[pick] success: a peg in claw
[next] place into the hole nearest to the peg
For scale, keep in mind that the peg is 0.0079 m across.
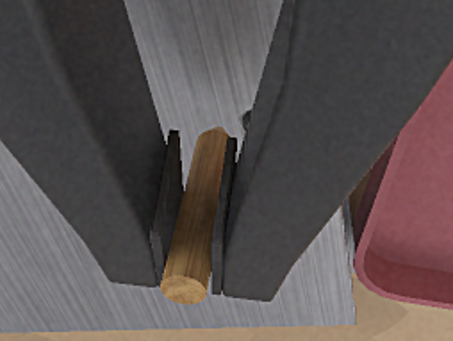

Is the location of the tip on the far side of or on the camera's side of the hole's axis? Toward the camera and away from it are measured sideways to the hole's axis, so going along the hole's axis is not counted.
Camera's side
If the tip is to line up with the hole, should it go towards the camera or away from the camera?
Away
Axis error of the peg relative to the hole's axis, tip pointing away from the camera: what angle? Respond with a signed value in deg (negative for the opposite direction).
0
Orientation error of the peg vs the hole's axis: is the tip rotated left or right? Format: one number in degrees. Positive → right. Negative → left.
1
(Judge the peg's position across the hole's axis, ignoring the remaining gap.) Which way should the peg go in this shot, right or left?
It should go right.
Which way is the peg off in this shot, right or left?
It's off to the left.
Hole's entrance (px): x=259, y=125
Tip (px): x=219, y=129
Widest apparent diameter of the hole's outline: 38 px
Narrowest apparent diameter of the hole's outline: 29 px
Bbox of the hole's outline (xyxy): [241, 111, 278, 139]
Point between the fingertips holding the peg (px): x=197, y=244
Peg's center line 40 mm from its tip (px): x=184, y=283
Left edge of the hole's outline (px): x=241, y=122
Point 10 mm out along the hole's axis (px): x=255, y=157
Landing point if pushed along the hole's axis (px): x=223, y=106
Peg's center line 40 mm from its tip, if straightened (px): x=189, y=283
